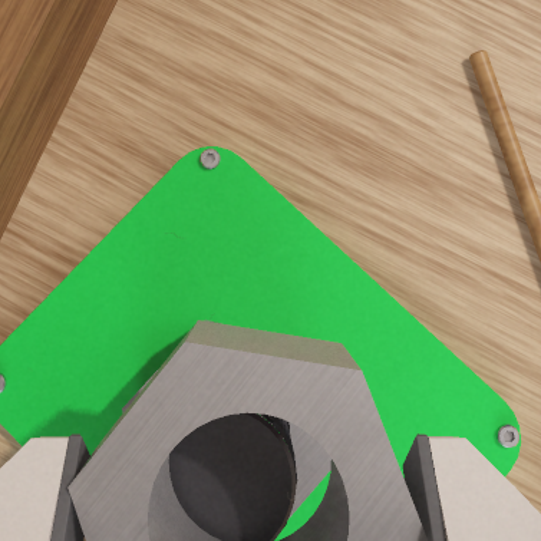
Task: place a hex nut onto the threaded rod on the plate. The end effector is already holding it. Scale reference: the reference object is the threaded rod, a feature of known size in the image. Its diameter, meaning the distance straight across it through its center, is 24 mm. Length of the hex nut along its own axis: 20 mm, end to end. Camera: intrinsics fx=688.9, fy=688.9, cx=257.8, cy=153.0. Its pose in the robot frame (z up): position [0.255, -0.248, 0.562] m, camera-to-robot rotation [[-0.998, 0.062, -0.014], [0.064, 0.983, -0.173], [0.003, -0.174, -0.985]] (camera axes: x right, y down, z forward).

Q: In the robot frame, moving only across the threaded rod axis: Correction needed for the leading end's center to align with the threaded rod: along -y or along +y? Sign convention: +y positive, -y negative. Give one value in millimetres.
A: 3.8

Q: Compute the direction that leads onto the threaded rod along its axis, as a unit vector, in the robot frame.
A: [0.00, 0.00, -1.00]

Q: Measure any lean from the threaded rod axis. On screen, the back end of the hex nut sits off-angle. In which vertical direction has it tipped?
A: Down

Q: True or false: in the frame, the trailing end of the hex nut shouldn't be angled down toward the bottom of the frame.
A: True

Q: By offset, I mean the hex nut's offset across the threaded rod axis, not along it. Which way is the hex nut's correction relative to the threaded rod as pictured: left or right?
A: Left

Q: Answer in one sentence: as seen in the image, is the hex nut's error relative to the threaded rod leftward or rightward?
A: Its error is rightward.

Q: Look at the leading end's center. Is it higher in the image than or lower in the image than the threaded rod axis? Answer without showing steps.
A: Higher

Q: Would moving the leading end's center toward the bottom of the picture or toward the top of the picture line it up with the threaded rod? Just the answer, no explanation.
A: Down

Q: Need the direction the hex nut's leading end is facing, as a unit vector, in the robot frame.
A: [0.00, -0.07, -1.00]

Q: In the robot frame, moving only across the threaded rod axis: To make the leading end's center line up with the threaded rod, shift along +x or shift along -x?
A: +x
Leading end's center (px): [250, 460]
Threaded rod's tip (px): [221, 484]
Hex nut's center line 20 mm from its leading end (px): [248, 515]
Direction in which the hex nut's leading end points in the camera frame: [0.00, 0.11, 0.99]
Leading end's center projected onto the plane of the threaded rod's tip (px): [250, 456]
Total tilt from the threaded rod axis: 4°
